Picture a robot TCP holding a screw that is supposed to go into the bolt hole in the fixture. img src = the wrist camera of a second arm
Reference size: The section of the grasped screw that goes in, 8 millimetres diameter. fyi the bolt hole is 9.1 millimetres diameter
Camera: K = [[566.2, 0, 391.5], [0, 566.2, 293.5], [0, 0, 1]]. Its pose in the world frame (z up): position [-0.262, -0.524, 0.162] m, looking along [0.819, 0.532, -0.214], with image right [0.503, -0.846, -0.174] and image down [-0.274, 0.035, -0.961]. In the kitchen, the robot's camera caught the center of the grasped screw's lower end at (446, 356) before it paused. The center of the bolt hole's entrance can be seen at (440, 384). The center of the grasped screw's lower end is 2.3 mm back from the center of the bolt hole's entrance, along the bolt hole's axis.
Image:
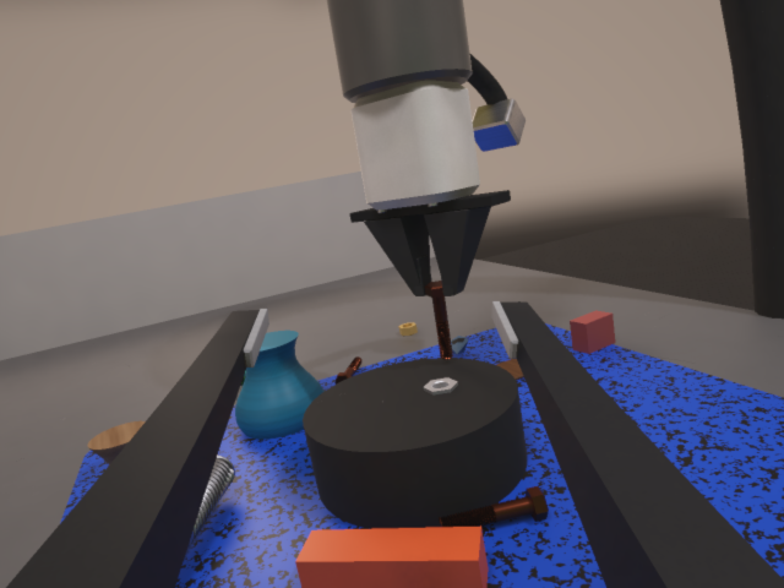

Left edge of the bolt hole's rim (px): (432, 385)
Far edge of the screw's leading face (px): (446, 354)
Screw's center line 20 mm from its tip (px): (442, 326)
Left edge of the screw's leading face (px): (440, 357)
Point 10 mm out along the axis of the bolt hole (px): (437, 367)
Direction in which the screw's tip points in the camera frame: [0.16, 0.94, 0.31]
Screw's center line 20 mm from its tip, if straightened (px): (441, 325)
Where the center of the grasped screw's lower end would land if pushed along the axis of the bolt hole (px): (447, 360)

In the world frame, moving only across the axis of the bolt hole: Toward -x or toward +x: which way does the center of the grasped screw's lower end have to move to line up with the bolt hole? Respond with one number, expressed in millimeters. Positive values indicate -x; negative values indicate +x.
35.1

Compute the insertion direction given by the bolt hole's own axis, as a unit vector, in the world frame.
[0.00, 0.00, -1.00]

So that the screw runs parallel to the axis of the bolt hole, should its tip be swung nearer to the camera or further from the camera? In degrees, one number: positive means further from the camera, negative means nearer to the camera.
-6

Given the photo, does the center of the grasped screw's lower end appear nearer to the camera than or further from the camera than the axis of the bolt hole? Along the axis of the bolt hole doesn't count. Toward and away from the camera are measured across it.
Further

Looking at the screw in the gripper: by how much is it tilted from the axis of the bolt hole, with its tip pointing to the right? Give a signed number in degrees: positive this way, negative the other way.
-1

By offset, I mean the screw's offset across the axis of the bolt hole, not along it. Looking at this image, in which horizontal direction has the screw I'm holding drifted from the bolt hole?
To the right.

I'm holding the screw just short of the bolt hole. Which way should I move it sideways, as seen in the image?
Left.

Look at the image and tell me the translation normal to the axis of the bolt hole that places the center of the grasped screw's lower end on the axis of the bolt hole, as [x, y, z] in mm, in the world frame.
[-35.1, -12.3, 0.0]
